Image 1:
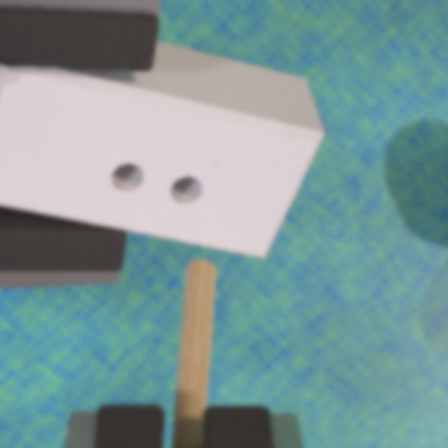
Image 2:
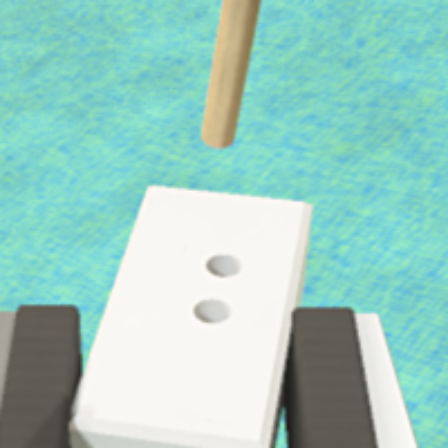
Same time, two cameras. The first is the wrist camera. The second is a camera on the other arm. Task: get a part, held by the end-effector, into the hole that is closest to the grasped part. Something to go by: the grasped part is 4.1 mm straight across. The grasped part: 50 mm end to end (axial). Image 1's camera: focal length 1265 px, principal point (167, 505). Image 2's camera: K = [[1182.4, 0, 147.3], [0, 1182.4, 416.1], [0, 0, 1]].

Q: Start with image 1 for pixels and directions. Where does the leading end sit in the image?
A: (200, 270)
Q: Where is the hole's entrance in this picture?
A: (186, 190)
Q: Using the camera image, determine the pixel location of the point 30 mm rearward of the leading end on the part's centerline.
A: (187, 437)
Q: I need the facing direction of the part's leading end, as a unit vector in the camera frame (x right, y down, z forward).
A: [0.07, -0.81, 0.58]
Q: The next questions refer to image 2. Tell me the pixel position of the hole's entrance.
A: (223, 265)
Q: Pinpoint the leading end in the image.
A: (218, 136)
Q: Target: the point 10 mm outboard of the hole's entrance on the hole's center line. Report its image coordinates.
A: (226, 204)
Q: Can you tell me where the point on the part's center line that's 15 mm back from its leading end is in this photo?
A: (236, 34)
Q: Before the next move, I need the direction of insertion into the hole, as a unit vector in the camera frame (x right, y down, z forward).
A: [0.02, 0.69, 0.72]
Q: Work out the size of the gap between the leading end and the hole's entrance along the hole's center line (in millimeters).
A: 20.6 mm
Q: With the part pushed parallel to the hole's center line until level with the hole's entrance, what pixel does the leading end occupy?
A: (213, 269)
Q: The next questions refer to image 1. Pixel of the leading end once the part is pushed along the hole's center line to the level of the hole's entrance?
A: (182, 182)
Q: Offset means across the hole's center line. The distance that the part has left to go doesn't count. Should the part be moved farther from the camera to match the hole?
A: Yes
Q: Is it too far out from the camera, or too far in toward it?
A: Too far in toward the camera, 1.5 mm.
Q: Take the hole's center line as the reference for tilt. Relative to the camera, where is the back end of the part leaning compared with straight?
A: Away from the camera
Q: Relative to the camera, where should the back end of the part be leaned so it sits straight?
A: Toward the camera
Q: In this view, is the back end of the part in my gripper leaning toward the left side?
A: Yes
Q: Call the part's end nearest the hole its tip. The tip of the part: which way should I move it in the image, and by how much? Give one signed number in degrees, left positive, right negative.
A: 11°
